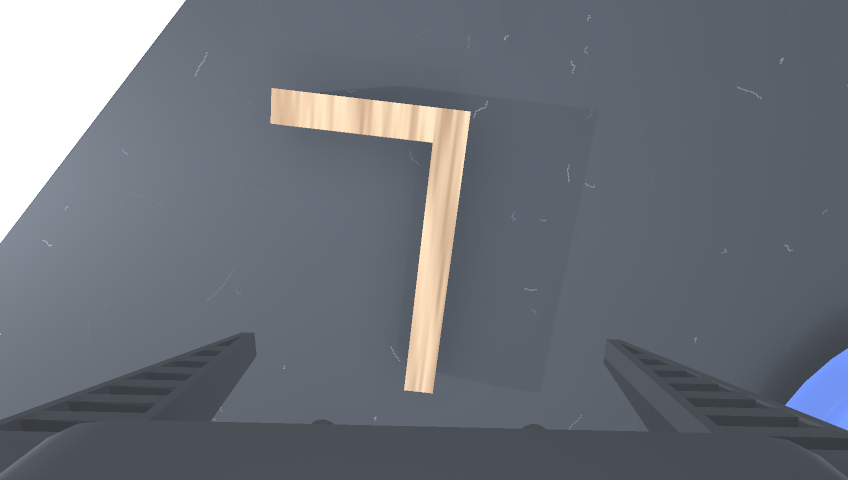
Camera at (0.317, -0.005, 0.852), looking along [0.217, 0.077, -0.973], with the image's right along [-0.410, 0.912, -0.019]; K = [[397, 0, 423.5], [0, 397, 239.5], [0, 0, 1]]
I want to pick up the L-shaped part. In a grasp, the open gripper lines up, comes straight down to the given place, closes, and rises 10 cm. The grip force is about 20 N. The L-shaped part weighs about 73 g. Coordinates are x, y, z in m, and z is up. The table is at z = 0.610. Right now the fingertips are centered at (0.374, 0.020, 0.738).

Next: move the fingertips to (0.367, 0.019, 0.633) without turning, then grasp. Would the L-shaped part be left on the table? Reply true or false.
false
